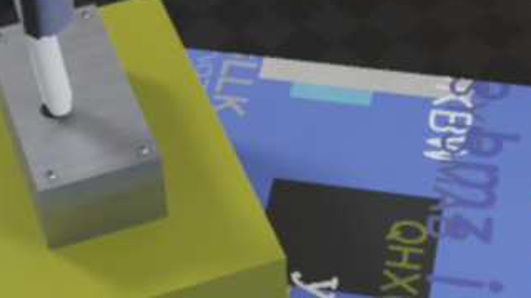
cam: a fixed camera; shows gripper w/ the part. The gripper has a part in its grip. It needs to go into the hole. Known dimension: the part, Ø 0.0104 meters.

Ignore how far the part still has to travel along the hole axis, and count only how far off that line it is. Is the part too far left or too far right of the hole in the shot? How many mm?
Right, 1.8 mm
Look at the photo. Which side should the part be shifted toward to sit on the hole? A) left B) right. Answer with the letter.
A
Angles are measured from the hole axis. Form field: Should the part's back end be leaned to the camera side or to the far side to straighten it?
The back end should be leaned 5° to the camera side.
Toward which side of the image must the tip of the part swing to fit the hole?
Left
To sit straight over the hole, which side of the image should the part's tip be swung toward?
Left
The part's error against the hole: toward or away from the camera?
Toward
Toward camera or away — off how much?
4.0 mm toward the camera.
